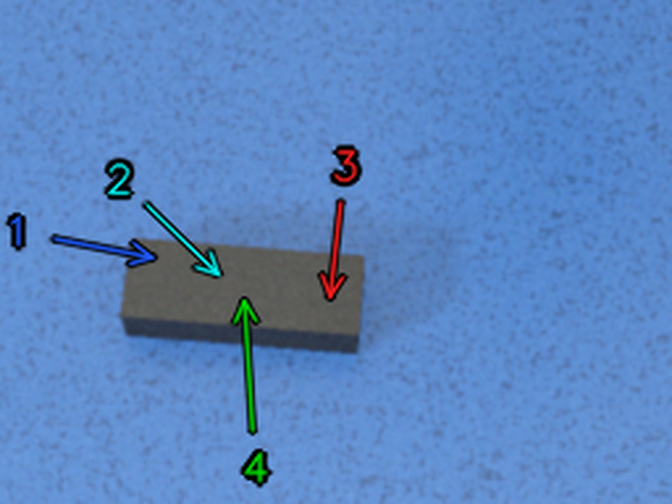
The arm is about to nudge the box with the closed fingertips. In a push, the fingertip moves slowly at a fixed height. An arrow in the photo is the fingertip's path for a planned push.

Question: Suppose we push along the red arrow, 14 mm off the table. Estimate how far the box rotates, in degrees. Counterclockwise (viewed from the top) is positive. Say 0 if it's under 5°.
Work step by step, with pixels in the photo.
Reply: The push goes from [340, 202] to [330, 296].
In the photo, it goes mostly down.
The center of mass is at [244, 296].
The push's line passes right of the center of mass.
Pushing down, right of the center of mass, turns it clockwise.
Answer: -26
